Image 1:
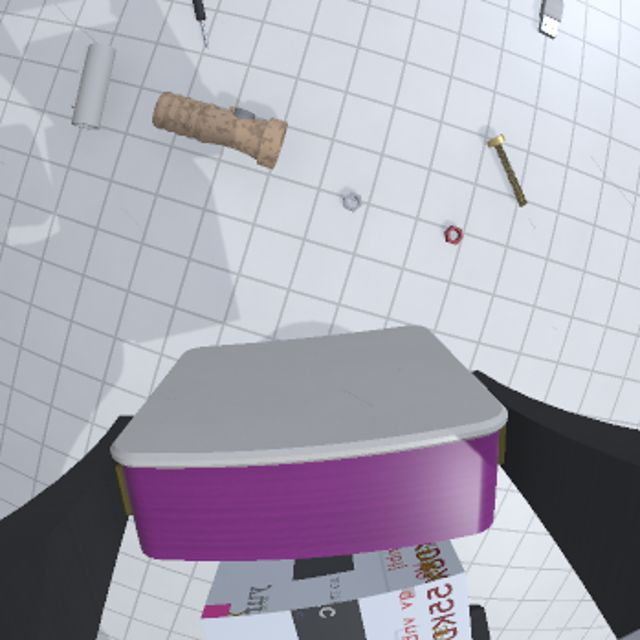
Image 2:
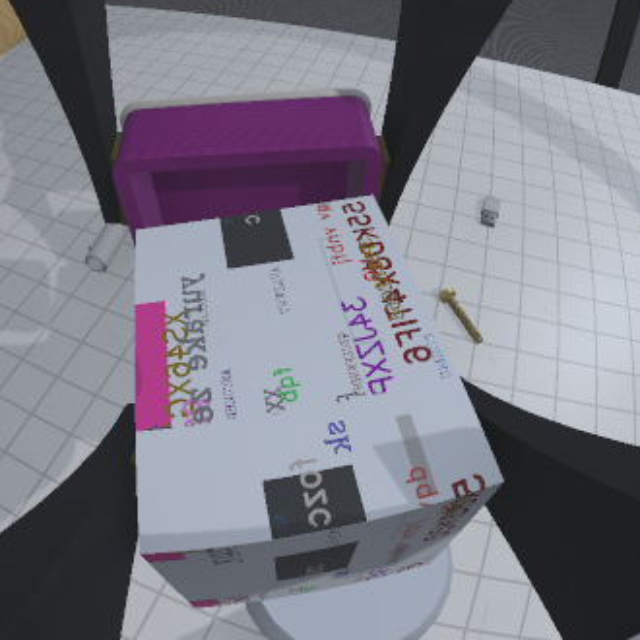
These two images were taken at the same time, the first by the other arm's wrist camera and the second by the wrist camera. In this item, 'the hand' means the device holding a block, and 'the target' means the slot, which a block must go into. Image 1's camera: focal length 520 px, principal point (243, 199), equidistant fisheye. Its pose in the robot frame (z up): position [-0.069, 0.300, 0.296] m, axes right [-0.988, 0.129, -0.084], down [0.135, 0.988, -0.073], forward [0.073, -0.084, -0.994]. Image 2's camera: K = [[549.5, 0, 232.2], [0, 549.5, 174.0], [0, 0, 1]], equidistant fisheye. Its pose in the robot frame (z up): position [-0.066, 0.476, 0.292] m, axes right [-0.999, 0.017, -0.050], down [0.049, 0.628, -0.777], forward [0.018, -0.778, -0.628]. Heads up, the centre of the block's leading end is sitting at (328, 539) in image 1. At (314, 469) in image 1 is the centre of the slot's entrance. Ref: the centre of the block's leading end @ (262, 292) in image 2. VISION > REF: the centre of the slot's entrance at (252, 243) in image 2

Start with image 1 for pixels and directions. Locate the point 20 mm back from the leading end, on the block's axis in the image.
(341, 595)
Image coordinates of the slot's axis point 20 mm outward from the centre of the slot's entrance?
(319, 530)
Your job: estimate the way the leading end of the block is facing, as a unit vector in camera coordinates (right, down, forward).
[-0.23, -0.96, 0.14]
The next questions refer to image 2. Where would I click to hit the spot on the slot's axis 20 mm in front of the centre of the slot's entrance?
(254, 297)
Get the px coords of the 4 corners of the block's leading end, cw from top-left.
(135, 229), (372, 194), (356, 336), (174, 365)
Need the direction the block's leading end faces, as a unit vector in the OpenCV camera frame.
[-0.12, -0.58, 0.80]
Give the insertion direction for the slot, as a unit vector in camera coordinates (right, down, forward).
[0.00, -0.68, 0.73]
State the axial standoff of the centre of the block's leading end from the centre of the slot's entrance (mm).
20.9
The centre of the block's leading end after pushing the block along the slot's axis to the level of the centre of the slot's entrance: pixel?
(260, 235)
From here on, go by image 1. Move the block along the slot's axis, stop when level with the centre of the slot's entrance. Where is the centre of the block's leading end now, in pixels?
(324, 475)
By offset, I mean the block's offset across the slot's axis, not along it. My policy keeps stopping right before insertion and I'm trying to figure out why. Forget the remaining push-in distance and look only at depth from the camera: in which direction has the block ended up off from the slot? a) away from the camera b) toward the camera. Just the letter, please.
b
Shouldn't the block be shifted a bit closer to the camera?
No
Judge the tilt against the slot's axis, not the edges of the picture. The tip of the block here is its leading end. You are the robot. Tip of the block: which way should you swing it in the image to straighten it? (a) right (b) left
a
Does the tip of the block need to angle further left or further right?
Further right
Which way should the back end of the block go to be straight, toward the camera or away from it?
Away from the camera, by 7°.
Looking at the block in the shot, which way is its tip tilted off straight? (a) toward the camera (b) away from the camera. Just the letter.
b
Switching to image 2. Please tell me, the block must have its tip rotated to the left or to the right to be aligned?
To the right.
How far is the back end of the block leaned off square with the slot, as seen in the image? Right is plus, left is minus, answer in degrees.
7°
